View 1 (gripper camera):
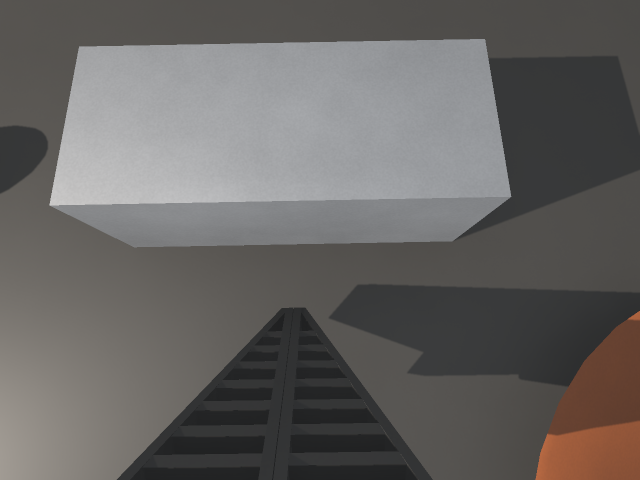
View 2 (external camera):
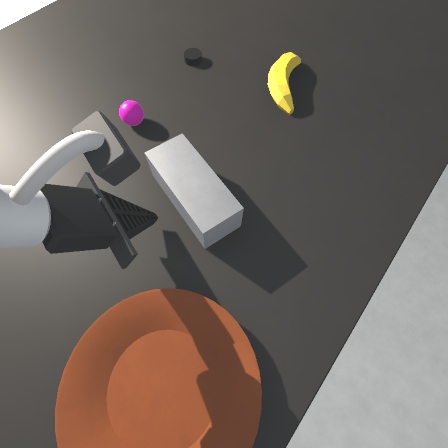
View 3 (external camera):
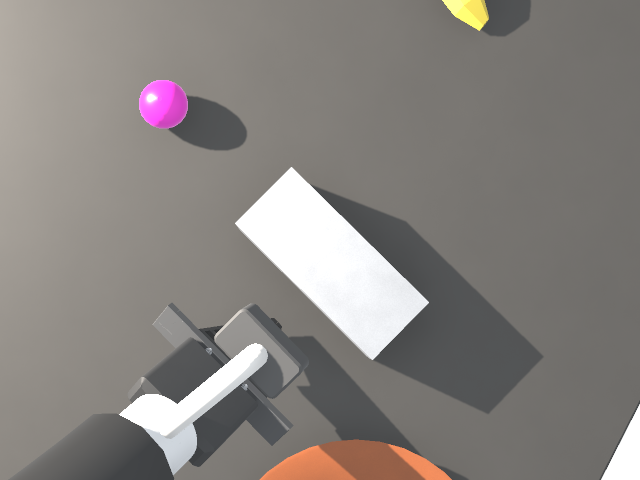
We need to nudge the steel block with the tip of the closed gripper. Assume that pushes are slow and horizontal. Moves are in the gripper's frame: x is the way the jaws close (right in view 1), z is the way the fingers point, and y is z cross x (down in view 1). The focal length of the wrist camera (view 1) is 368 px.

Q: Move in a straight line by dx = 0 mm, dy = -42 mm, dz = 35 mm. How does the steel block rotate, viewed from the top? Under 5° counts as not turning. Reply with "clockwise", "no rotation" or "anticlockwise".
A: no rotation

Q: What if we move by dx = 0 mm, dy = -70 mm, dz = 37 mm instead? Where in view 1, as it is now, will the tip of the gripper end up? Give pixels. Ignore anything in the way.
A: (291, 110)

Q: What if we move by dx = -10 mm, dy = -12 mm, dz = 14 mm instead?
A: (270, 273)
